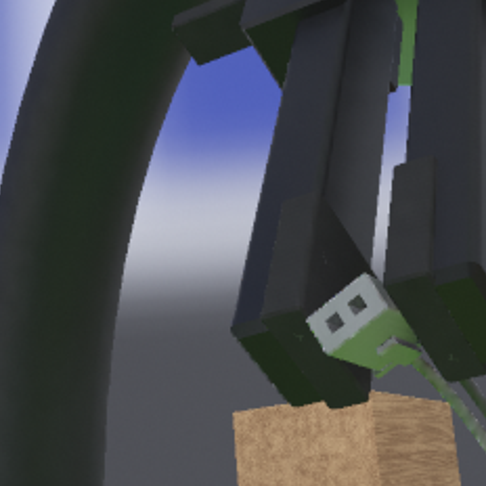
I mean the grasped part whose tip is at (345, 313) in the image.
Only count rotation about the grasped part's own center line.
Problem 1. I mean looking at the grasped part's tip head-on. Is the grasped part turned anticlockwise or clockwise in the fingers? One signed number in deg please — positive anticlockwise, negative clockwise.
24

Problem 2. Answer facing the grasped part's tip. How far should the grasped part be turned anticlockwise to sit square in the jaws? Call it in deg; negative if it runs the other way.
-24

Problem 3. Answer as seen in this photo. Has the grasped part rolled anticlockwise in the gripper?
Yes

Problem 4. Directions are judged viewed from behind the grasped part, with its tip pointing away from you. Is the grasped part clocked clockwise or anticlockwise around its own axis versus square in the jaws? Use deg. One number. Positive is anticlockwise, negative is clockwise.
-24
